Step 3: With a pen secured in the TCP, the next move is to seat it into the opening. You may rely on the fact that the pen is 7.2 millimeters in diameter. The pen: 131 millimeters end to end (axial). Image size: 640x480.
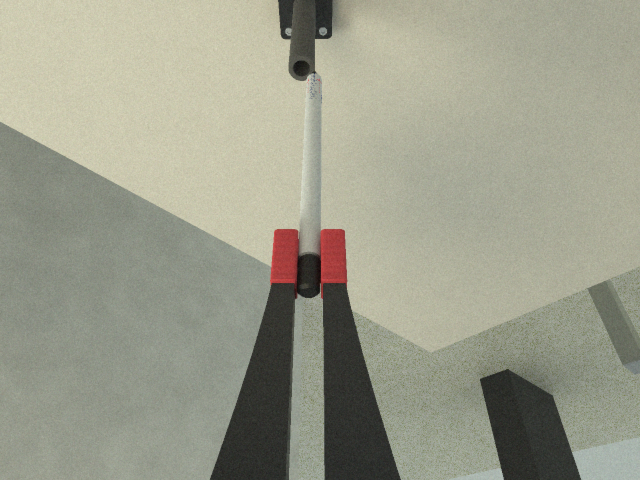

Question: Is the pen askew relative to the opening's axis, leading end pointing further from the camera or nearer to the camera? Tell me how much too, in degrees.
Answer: Further, 1°
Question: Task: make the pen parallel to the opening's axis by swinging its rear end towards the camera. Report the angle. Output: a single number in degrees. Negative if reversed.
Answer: -1
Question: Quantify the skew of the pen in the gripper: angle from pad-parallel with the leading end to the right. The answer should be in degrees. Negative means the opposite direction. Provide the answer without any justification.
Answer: 0
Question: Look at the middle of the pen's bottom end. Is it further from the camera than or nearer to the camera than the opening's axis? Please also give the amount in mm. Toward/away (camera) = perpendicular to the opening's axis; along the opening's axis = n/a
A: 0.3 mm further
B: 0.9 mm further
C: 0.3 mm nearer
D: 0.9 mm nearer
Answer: B
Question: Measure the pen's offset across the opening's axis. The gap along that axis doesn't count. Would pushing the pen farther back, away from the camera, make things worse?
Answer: Yes
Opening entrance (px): (301, 68)
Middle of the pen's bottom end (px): (314, 71)
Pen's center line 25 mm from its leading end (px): (313, 99)
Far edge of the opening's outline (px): (301, 76)
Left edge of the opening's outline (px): (293, 68)
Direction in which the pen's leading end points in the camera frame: [0.01, -0.75, 0.66]
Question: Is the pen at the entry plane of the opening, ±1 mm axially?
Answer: Yes
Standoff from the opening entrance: 0.2 mm
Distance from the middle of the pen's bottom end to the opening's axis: 6.3 mm
